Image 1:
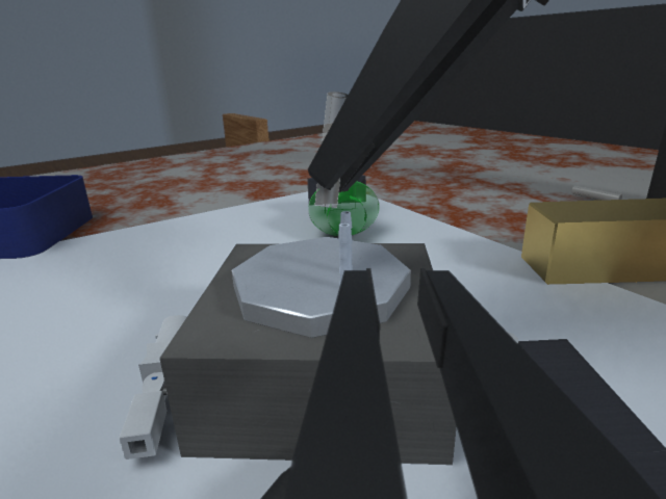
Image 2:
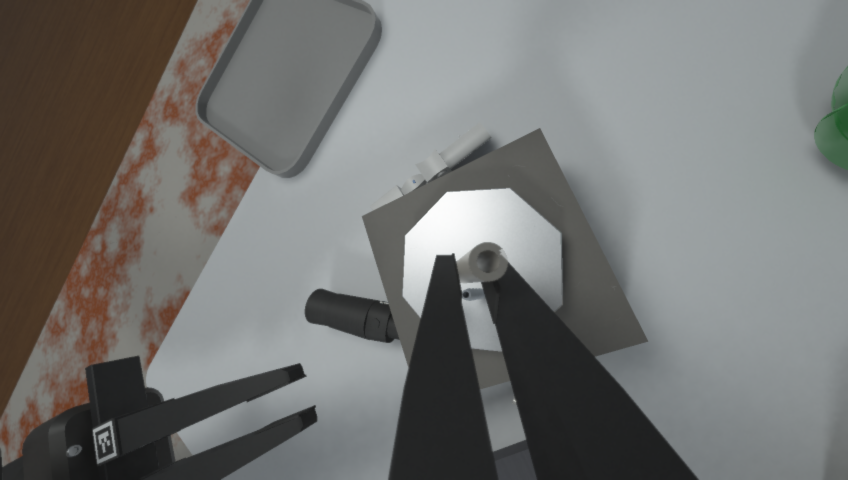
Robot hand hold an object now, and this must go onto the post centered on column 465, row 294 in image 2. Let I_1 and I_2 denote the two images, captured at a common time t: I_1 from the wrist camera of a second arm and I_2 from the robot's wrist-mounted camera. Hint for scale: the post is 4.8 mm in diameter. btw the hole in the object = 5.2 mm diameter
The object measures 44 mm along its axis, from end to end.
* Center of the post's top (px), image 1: (345, 212)
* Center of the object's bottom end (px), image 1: (325, 206)
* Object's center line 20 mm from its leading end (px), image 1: (331, 156)
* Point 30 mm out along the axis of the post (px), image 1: (344, 135)
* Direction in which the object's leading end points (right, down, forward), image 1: [-0.12, 0.99, 0.08]
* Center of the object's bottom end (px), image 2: (464, 270)
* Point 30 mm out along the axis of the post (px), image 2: (441, 296)
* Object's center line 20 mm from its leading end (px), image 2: (472, 267)
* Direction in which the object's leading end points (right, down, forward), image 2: [0.00, 0.14, 0.99]
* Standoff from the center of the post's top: 2 mm
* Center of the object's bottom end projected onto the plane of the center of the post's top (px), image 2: (465, 271)
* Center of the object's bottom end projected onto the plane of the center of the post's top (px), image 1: (325, 210)

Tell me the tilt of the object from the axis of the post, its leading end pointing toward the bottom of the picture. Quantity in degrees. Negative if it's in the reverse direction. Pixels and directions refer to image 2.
0

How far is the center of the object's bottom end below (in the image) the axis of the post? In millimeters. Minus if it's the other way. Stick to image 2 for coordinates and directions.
-9

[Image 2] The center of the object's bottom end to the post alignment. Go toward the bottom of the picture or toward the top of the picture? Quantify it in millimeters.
9 mm down

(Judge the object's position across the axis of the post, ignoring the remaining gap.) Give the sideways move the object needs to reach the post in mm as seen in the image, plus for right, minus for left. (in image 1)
+8 mm

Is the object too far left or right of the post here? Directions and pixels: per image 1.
left

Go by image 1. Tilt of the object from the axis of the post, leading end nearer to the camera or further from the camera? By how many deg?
19 degrees nearer

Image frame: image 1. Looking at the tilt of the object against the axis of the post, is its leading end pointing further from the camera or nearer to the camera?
Nearer
